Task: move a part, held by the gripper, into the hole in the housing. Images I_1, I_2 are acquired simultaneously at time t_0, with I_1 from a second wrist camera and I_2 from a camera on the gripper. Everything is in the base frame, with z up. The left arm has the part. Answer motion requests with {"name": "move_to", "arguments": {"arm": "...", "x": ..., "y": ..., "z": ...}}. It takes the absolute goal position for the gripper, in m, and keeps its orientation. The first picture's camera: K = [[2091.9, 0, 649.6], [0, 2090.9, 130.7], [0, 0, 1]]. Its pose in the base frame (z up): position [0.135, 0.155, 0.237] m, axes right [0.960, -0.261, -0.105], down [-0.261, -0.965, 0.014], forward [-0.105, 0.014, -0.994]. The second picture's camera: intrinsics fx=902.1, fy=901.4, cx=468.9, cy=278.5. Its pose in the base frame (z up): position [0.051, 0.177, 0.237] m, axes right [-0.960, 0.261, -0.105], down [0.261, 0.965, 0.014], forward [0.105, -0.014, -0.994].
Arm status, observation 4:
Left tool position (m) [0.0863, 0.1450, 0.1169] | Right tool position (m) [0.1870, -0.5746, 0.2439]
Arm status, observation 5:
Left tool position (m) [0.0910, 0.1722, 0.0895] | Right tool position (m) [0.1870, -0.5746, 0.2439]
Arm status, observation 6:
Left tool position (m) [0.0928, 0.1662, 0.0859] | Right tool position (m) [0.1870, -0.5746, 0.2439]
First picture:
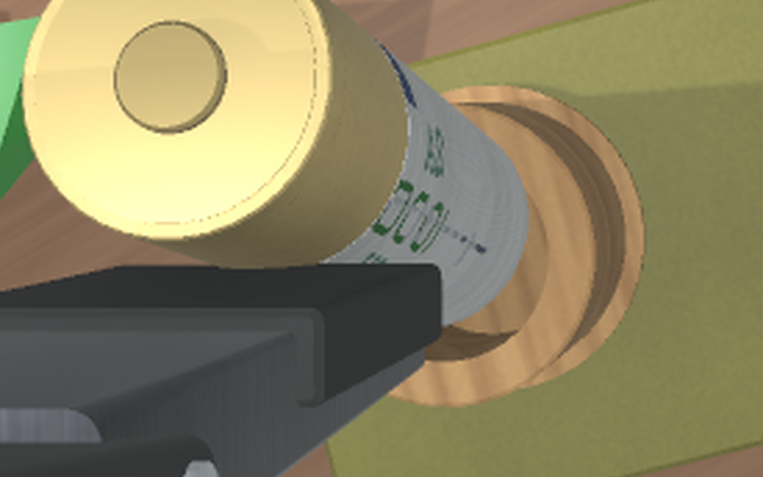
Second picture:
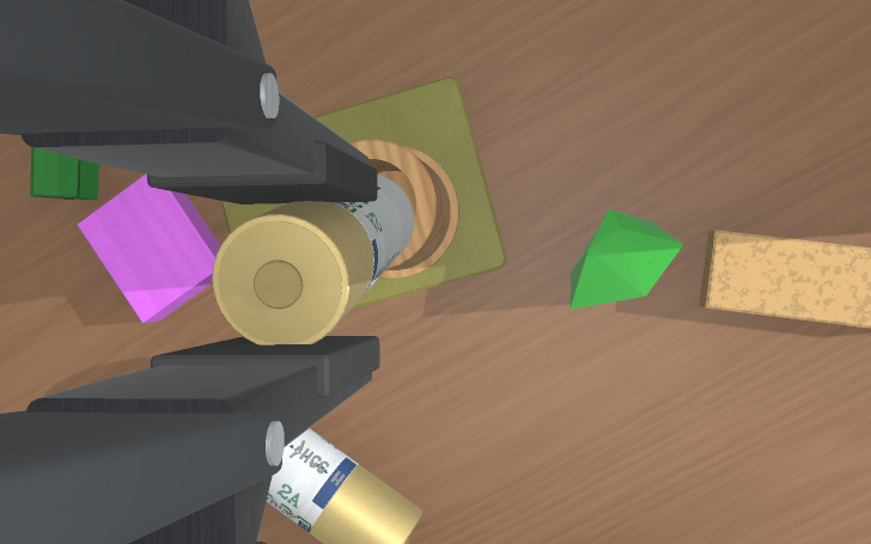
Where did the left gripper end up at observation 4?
[0.0863, 0.1450, 0.1169]
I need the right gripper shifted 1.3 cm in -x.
{"name": "move_to", "arguments": {"arm": "right", "x": 0.1740, "y": -0.5746, "z": 0.2439}}
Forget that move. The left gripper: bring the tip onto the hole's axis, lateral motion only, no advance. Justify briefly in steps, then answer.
Now at [0.0928, 0.1662, 0.0859]
Move by [-0.0002, -0.0038, 0.0000]
x: 0.0928 - 0.0002 = 0.0926
y: 0.1662 - 0.0038 = 0.1624
z: 0.0859 + 0.0000 = 0.0859
So: {"name": "move_to", "arguments": {"arm": "left", "x": 0.0926, "y": 0.1624, "z": 0.0859}}
